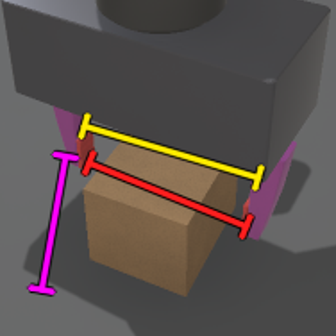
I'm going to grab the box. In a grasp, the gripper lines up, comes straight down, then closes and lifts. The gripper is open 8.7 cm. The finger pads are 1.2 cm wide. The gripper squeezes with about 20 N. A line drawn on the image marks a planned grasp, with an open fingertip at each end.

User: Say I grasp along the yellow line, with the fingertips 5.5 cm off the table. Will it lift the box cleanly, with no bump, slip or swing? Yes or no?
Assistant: No
